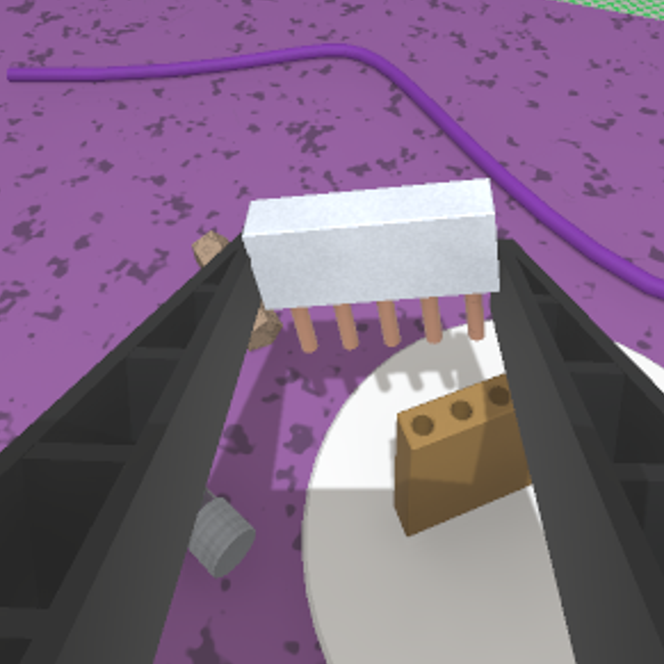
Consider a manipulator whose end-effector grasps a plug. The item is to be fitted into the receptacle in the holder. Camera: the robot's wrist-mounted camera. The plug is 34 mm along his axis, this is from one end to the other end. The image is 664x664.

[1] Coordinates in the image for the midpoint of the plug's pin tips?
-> [392, 340]
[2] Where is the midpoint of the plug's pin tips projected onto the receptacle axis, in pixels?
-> [504, 371]
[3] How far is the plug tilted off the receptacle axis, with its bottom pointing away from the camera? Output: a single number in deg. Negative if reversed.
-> -4.8
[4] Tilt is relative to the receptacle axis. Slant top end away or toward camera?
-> toward
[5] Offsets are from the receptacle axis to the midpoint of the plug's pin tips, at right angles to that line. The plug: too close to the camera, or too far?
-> Too far
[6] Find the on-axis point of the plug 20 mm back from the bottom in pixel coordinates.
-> [378, 265]
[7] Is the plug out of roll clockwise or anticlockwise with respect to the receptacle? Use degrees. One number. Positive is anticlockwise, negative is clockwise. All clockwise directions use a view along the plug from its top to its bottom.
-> -22.5
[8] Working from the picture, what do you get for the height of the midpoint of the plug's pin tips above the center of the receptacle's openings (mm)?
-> 8
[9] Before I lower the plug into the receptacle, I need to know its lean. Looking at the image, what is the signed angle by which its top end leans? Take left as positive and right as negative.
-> 8.8°
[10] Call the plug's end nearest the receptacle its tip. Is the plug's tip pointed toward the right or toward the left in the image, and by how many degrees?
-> Toward the right, 8.8°
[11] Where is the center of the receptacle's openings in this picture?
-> [499, 394]
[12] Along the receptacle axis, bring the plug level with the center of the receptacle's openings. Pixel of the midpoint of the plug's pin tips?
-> [391, 363]
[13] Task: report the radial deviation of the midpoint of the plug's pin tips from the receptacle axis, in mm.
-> 21
